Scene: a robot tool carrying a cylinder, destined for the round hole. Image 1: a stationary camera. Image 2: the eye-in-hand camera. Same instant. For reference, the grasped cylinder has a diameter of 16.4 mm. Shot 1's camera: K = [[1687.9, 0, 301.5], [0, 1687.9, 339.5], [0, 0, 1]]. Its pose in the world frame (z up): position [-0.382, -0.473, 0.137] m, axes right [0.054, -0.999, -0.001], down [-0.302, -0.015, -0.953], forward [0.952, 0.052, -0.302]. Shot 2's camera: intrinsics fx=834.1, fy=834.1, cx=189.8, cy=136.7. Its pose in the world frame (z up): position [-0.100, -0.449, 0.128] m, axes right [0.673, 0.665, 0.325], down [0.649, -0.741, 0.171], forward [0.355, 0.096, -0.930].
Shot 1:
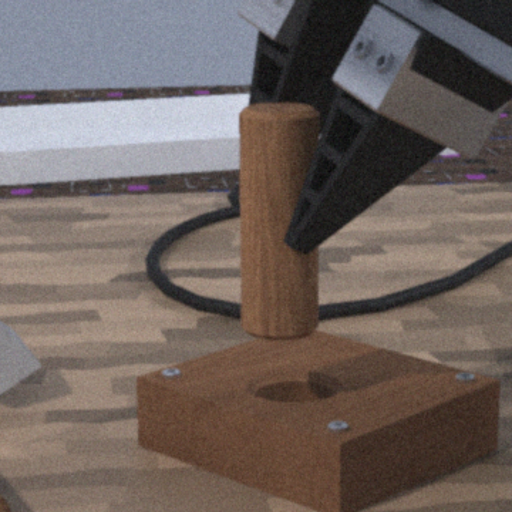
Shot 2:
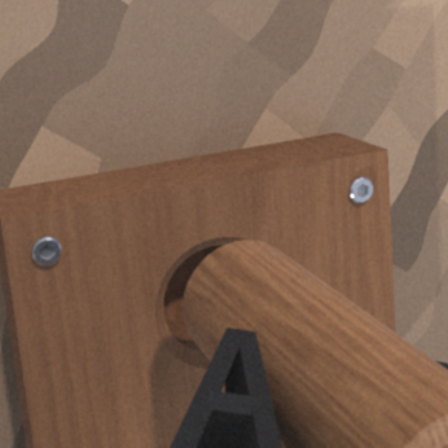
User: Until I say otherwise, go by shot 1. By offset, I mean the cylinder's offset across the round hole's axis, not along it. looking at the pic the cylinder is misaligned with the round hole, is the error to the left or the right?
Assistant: to the left
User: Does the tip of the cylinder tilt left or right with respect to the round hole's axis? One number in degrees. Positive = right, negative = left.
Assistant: 0
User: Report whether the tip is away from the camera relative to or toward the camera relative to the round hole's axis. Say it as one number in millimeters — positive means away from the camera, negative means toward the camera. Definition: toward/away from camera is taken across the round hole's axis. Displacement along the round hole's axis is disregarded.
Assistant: -7
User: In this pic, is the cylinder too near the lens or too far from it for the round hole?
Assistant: Too near
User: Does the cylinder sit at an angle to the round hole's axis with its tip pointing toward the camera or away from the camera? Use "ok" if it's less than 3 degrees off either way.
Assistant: ok
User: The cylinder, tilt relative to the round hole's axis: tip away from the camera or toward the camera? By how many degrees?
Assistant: Toward, 1 degree
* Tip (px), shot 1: (279, 331)
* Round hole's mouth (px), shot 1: (294, 386)
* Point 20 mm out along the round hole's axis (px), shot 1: (294, 298)
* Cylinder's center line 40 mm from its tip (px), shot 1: (279, 143)
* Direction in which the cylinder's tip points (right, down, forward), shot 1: [0.00, 0.96, 0.28]
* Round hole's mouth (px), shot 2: (221, 303)
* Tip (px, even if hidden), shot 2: (237, 296)
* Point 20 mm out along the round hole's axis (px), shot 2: (276, 358)
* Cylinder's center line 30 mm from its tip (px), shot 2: (355, 405)
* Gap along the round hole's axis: 15 mm
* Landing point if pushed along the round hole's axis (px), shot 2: (200, 261)
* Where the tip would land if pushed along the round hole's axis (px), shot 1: (280, 397)
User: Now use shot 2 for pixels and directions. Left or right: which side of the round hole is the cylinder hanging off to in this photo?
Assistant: left
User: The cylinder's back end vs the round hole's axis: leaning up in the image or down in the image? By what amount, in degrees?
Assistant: Down, 1 degree
